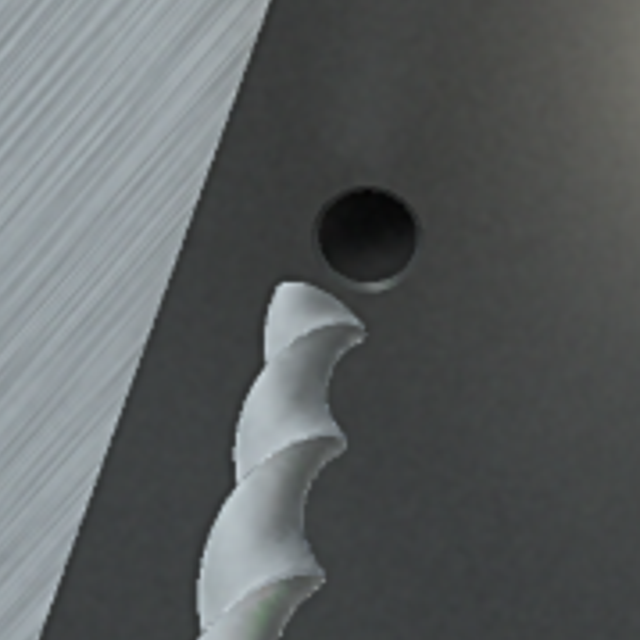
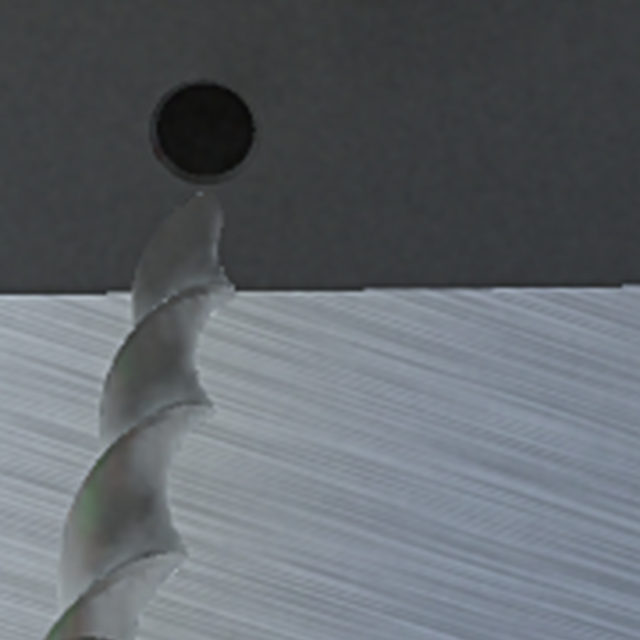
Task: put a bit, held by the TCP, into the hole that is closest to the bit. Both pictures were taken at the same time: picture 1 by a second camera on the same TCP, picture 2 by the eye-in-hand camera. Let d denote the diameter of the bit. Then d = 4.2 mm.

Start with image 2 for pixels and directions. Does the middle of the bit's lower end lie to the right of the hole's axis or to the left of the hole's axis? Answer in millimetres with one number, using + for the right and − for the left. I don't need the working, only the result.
+0.7
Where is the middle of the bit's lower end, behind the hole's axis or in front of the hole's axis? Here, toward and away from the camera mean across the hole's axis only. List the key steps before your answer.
Image 2: leading end at (197,235), hole at (205,132)
Image 1: leading end at (319,313), hole at (367,239)
Let g be the gap along the axis, d the offset away from image 2's camera, and s the offset to the right in image 2
s ≈ 0.7 mm
In image 2 it looks 4.3 mm out along the axis: 0.35 g + 0.94 d - 0.01 s = 4.3
In image 1 it looks 3.4 mm out along the axis: 0.36 g - 0.38 d + 0.85 s = 3.4
Solving: g = 9.1 mm, d = 1.2 mm
Answer: behind
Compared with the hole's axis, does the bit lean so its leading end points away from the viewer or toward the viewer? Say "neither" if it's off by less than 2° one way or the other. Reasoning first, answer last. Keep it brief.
If it were straight, the bit would be seen about 23° from end-on
It's seen about 23° from end-on
Its back end leans 23 - 23 = 0°
Answer: neither
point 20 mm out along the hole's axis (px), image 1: (332,427)
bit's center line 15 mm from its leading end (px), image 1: (285,471)
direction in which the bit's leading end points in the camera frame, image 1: [-0.02, -0.22, 0.97]
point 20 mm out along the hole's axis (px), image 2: (160,312)
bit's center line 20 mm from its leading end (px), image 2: (146,453)
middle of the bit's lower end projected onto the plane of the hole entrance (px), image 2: (215,160)
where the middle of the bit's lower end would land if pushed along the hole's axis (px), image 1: (335,237)
